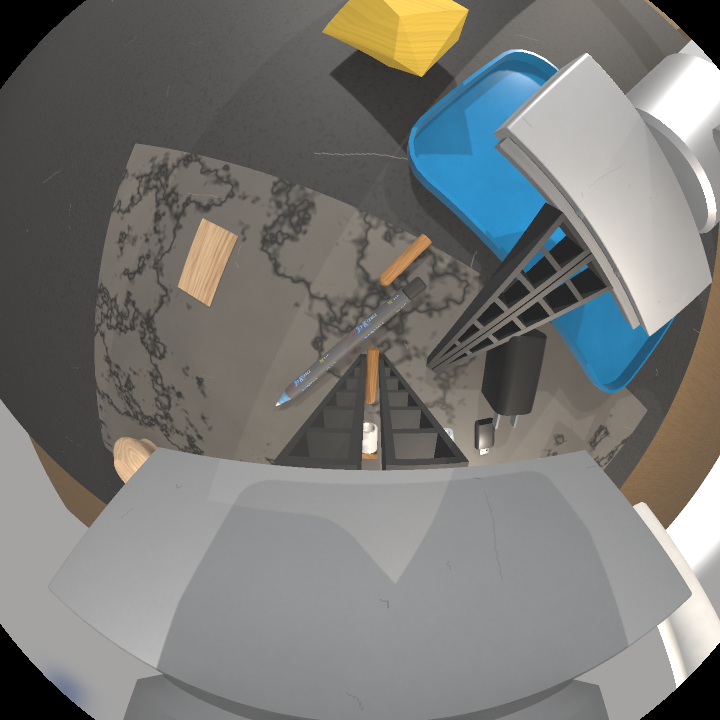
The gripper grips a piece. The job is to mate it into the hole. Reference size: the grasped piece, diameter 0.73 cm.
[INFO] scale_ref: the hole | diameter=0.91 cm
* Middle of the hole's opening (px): (367, 427)
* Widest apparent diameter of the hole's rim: 14 px
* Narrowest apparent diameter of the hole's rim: 8 px
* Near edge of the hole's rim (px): (367, 431)
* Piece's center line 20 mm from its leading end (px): (371, 374)
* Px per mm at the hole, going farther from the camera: 0.8
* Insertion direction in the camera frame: [0.00, 0.94, 0.34]
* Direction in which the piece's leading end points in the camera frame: [-0.06, 0.94, 0.32]
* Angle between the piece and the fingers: 91°
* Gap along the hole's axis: 17.3 mm
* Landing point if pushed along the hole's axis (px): (369, 425)
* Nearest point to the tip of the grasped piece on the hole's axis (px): (367, 404)

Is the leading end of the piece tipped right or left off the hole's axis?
Left

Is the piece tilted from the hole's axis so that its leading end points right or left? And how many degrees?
3° left

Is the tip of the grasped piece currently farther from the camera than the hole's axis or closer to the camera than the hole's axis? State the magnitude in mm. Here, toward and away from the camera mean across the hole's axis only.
1.9 mm farther

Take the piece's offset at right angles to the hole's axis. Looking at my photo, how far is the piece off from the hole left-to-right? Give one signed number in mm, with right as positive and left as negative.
+1.1 mm
